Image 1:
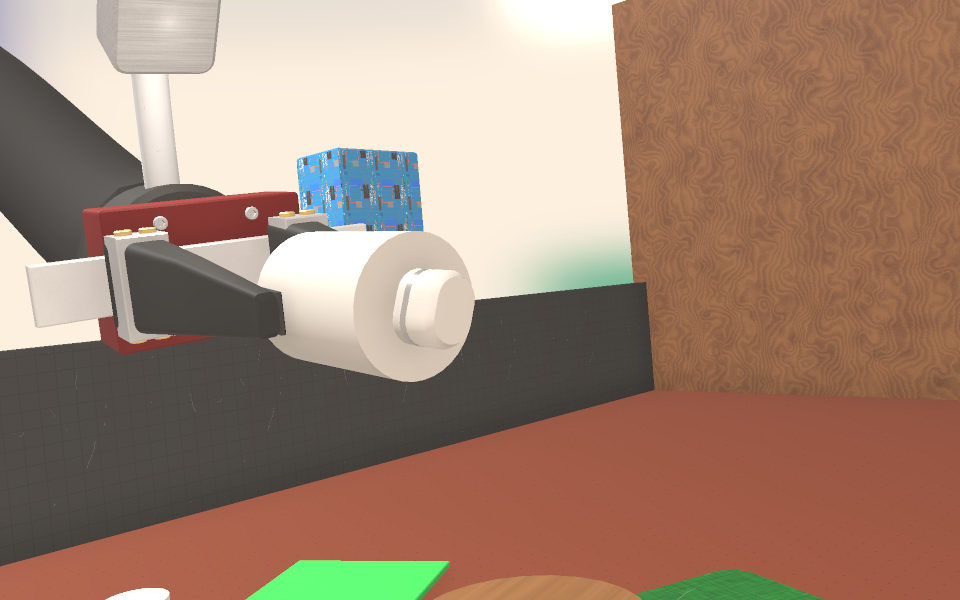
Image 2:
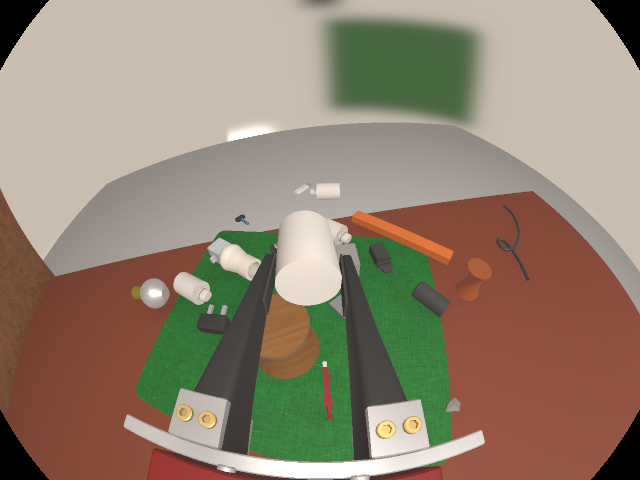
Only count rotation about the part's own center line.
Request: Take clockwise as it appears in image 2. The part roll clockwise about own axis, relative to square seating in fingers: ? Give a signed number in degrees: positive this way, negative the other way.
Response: -20

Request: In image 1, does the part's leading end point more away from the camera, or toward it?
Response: toward
